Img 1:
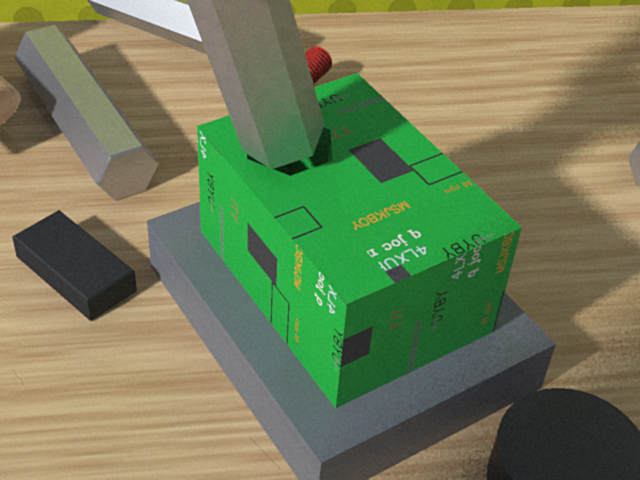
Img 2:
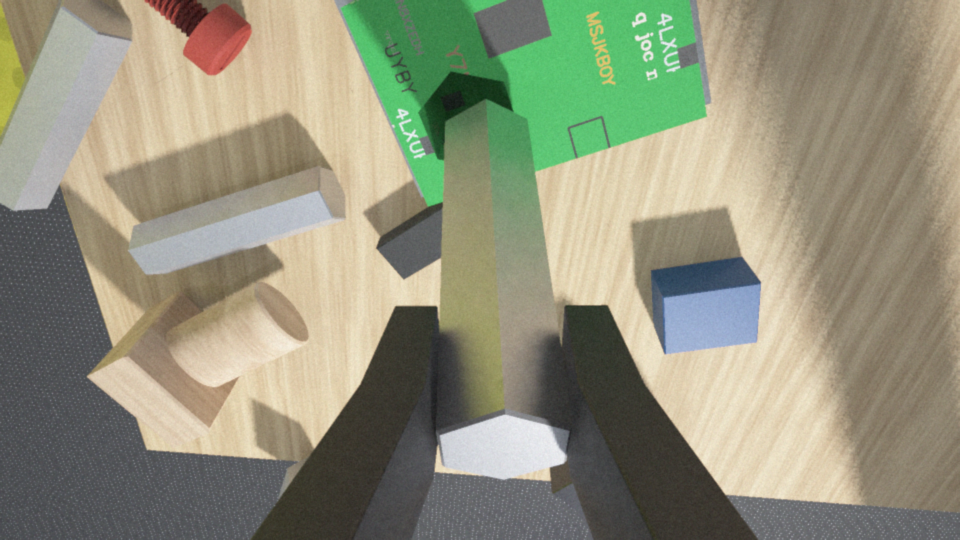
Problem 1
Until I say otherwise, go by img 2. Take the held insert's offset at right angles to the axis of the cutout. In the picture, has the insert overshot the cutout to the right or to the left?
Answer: It has overshot to the right.
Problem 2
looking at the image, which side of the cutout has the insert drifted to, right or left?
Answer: right
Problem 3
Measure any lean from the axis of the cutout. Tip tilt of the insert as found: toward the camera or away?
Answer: As found, the tip is tilted 15° toward the camera.
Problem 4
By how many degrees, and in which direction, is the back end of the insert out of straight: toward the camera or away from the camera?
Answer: 15°, away from the camera
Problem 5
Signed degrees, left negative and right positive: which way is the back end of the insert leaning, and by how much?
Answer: +4°
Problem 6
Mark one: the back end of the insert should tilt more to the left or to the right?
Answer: left
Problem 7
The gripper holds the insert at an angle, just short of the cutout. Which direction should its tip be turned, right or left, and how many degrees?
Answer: Right, 4 degrees
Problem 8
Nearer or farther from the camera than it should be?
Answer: farther
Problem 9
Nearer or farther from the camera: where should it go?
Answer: nearer
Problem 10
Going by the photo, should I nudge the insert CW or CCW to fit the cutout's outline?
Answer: Nudge it 18° CCW.
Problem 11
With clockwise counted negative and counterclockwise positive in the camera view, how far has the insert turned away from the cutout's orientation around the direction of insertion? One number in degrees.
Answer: -18°
